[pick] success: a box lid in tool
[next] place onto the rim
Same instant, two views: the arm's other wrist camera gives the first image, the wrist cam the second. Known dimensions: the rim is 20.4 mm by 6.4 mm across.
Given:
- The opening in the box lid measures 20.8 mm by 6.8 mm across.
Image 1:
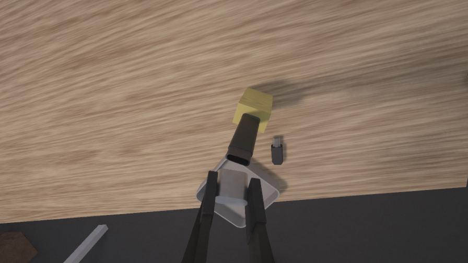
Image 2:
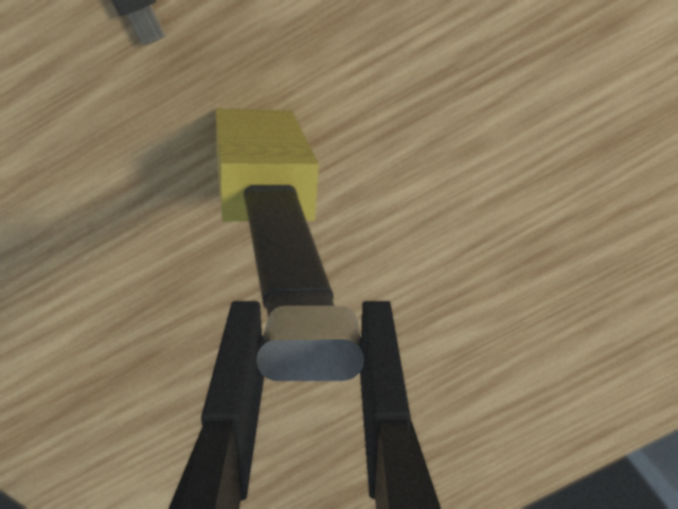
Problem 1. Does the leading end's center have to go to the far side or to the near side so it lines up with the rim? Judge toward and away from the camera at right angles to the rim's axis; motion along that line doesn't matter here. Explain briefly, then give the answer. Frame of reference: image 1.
Image 1: leading end at (232, 173), rim at (237, 159)
Image 2: leading end at (312, 323), rim at (305, 326)
Let g be the gap along the axis, d the offset away from image 1's camera, and s the offset to the right in image 1
s ≈ -0.2 mm
In image 1 it looks 11.5 mm out along the axis: 0.54 g + 0.84 d = 11.5
In image 2 it looks -0.2 mm out along the axis: 0.61 g - 0.77 d - 0.19 s = -0.2
Solving: g = 9.3 mm, d = 7.7 mm
So: Near side
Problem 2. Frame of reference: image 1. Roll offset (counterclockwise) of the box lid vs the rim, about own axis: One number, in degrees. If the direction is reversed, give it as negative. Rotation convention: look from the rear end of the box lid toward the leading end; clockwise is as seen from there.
3
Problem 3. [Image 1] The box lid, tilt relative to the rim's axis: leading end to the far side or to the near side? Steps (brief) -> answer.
If it were straight, the box lid would be seen about 37° from end-on
It's seen about 53° from end-on
Its rear end leans 53 - 37 = 16° to the far side, so its leading end points to the near side
So: Near side
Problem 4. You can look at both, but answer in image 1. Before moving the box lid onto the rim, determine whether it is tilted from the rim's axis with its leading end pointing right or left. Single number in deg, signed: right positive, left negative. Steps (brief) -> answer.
Leading end at (232, 173)
20 mm back along its center line: (231, 196)
If it were straight, that would be at (227, 190)
The difference has a component of 5.6 px right
At about 1.41 px/mm, that's 5.6 / 1.41 = 4.0 mm
Its rear end leans asin(4.0 / 20) = 12° that way, so its leading end points left
So: -12
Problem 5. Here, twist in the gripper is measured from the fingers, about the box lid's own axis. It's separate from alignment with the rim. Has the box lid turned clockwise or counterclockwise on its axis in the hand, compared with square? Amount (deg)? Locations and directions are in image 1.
0°
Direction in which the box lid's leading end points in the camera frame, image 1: [0.05, -0.68, 0.73]
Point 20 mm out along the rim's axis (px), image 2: (317, 372)
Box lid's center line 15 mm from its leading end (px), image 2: (311, 345)
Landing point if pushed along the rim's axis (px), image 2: (307, 304)
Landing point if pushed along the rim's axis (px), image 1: (234, 167)
